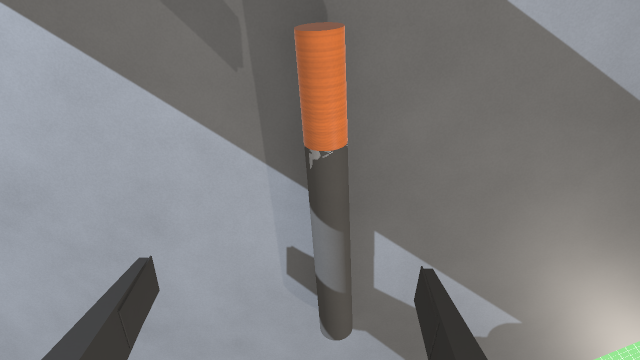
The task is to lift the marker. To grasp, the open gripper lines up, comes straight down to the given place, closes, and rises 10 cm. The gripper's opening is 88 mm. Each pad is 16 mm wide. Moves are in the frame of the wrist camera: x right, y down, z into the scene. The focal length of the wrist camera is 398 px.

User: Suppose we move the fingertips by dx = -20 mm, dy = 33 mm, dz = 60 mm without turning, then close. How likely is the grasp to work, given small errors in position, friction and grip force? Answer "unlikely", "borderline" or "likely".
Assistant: unlikely
